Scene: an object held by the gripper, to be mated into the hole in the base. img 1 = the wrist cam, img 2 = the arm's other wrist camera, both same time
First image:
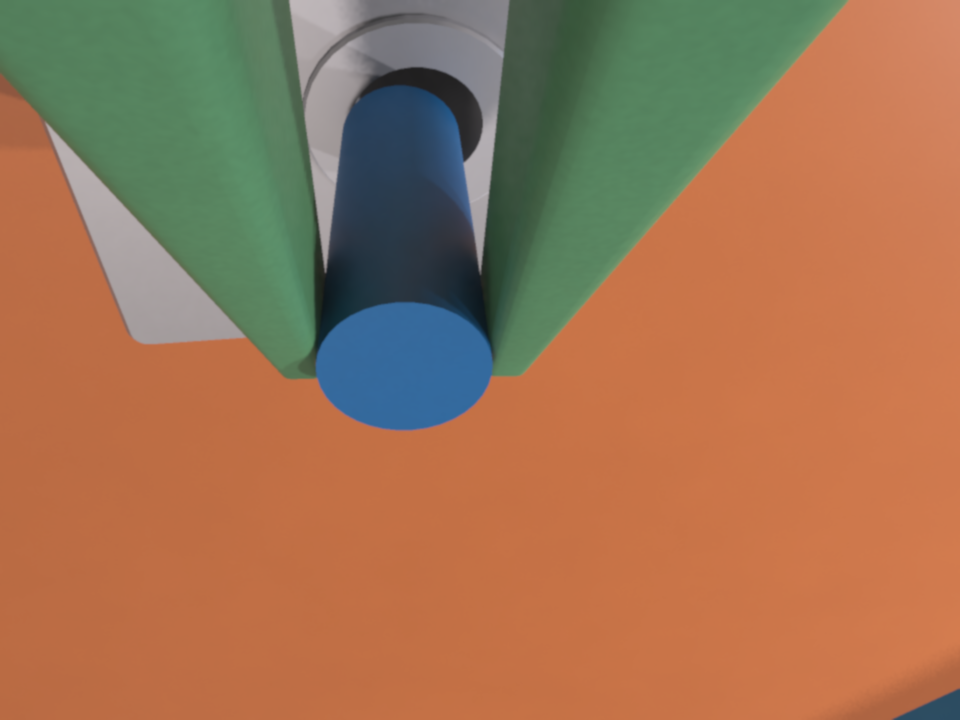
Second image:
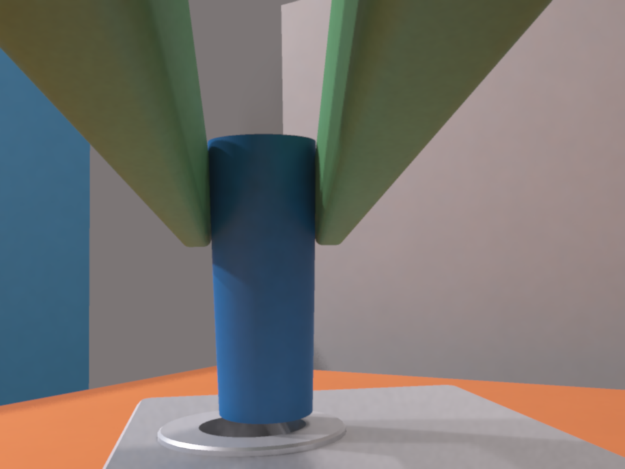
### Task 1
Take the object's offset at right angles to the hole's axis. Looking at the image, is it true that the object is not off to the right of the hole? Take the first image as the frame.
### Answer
Yes
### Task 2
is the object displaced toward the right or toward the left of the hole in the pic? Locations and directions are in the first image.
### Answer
toward the left
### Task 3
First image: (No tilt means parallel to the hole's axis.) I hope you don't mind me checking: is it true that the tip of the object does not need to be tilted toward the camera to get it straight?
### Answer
No
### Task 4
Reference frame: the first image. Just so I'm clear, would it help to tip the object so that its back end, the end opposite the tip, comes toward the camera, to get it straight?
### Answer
No
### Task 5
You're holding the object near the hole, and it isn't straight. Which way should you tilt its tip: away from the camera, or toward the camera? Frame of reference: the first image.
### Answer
toward
